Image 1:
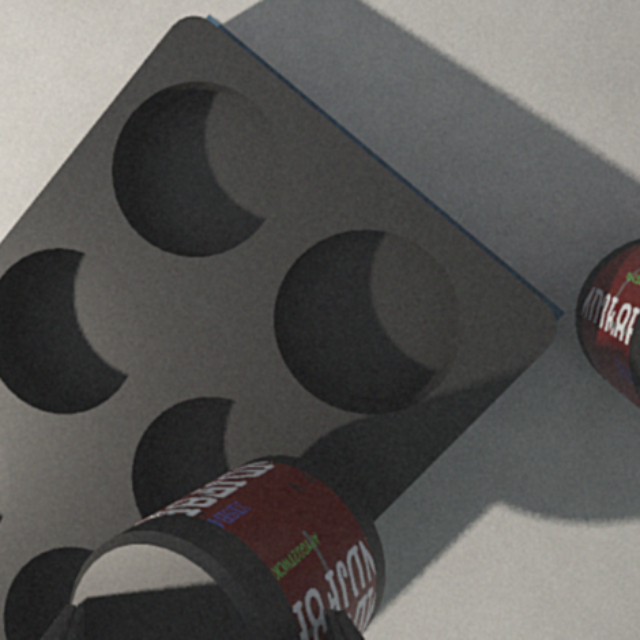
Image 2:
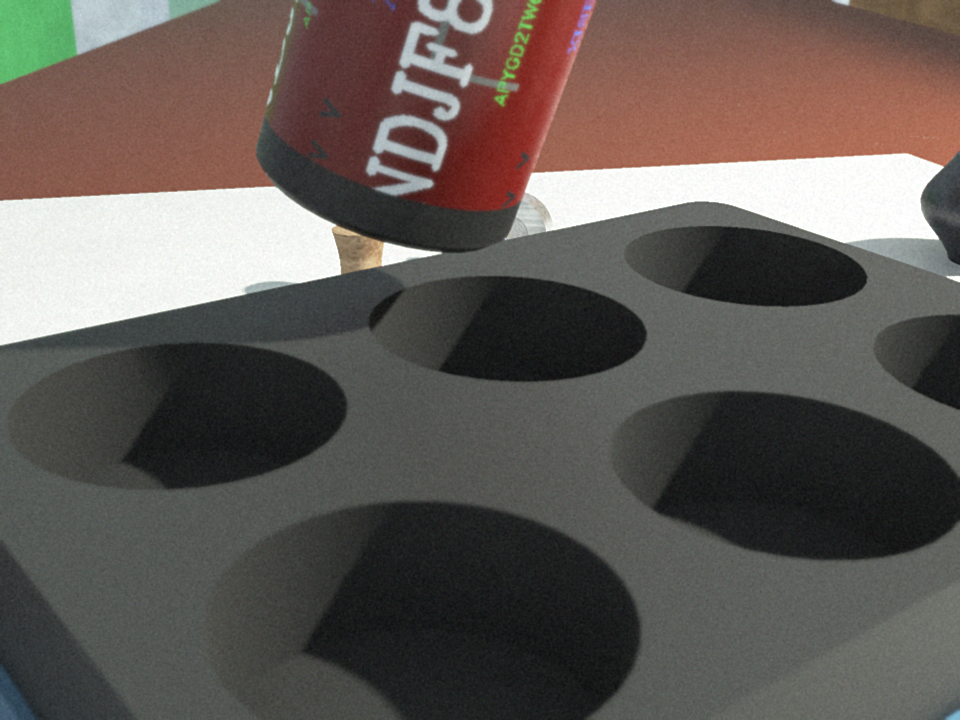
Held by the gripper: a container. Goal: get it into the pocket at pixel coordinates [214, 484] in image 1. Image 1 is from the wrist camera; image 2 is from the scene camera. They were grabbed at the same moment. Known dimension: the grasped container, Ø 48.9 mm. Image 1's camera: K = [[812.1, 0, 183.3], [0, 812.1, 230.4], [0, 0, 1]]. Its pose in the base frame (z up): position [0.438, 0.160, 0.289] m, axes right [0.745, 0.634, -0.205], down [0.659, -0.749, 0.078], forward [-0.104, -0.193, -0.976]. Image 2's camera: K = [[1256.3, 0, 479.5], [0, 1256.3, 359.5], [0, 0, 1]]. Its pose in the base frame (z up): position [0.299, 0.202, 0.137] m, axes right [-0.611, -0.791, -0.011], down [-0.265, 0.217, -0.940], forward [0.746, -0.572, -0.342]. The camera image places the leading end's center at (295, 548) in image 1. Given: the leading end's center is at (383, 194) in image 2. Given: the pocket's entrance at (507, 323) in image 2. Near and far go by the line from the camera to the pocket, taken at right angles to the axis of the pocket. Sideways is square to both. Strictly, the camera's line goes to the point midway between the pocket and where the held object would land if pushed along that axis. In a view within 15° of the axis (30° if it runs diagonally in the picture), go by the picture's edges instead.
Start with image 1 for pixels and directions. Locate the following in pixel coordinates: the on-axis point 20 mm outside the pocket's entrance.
(197, 508)
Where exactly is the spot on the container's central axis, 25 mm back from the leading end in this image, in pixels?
(250, 586)
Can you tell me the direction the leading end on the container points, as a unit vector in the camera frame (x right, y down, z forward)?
[0.53, -0.02, 0.85]
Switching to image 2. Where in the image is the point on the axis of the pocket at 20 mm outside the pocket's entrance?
(513, 218)
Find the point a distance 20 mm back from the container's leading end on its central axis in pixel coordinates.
(415, 93)
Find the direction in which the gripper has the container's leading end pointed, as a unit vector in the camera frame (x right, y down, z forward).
[-0.32, 0.84, 0.43]
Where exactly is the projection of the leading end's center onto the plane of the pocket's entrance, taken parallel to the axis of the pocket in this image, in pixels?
(382, 293)
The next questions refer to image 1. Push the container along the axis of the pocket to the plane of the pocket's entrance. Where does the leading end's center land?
(304, 520)
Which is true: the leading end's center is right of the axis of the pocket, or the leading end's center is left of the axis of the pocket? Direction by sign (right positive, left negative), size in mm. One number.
26.7
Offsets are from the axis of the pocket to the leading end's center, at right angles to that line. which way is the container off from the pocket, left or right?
right
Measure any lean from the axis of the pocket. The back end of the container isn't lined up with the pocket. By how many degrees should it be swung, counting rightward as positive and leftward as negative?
+15°
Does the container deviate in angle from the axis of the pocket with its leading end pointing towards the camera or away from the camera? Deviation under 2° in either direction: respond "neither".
towards
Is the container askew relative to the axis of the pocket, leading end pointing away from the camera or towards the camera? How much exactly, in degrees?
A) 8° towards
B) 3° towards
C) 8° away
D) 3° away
A
